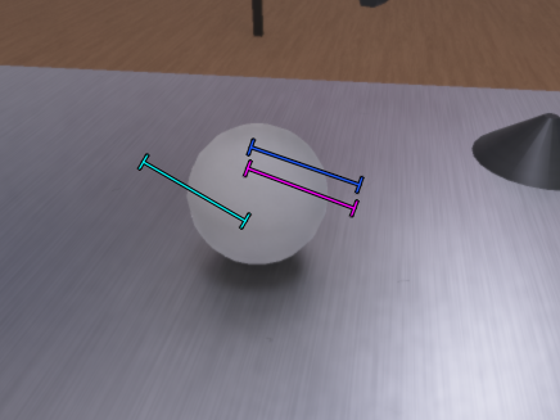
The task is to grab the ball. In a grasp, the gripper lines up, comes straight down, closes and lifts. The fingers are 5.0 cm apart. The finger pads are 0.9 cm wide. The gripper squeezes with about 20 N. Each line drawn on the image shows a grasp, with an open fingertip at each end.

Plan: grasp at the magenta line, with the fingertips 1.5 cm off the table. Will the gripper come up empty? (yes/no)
yes
